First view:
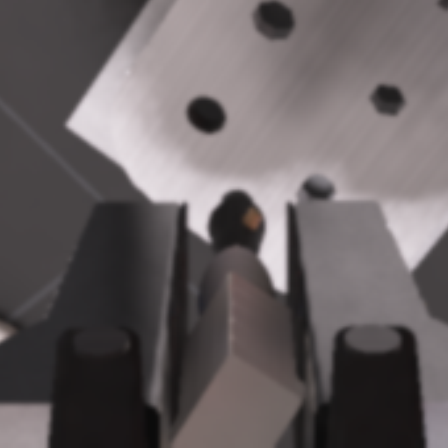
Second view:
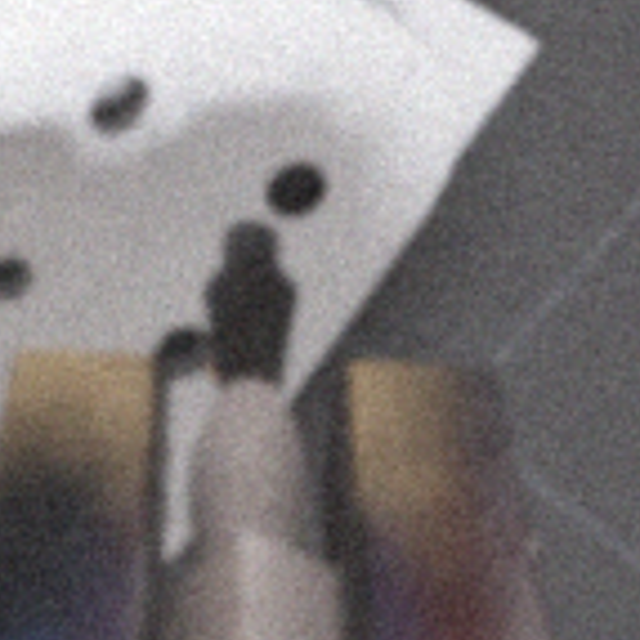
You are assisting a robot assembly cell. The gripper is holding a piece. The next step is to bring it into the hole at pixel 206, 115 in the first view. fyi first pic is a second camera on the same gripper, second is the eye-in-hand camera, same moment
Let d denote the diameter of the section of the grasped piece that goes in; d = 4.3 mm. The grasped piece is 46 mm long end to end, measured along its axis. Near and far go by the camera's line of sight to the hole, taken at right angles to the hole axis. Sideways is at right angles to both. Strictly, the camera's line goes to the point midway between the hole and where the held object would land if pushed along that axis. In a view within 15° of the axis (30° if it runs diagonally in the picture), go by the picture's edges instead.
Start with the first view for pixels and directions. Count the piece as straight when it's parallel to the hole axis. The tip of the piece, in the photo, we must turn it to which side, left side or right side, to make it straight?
right

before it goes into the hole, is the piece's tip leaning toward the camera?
no

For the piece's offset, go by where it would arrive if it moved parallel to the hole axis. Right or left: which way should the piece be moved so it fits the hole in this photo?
left

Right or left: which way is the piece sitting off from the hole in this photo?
right
